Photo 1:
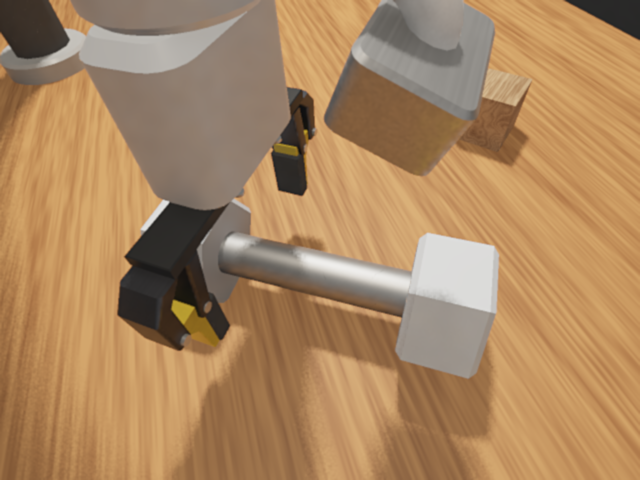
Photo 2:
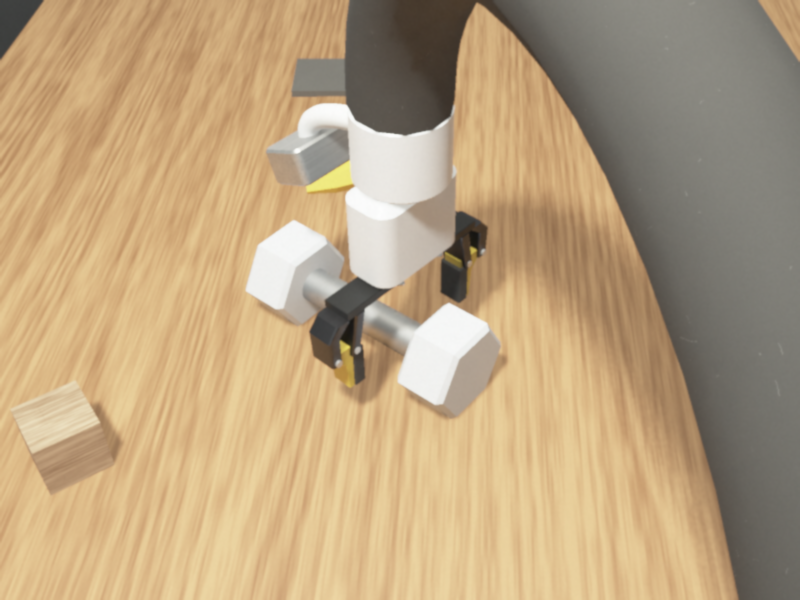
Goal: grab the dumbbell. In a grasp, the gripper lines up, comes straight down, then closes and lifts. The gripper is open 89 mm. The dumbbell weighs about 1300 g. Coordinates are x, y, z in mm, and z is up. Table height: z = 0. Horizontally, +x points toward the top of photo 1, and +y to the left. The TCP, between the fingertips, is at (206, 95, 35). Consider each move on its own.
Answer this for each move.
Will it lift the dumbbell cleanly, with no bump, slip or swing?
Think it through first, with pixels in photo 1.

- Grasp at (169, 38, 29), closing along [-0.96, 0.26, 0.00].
Open fingertips: (345, 404) and (381, 243)
Their height above the table: 29 mm
Way in: clear.
The fingers overlap it by 13 mm from their tips.
Width at the pads: 26 mm
Once gripped, the pads press on it about 10° from head-on.
Weight: about 1300 g
Center of mass: (313, 272), 32 mm horizontally from the middle of where it's gripped
That's more twist than the pads can resist.
Answer: No

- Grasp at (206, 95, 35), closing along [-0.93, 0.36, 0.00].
Open fingertips: (215, 319) and (289, 194)
Their height above the table: 35 mm
Way in: clear.
The fingers overlap it by 7 mm from their tips.
They meet a corner or a slope.
That's too steep for friction to hold.
Answer: No
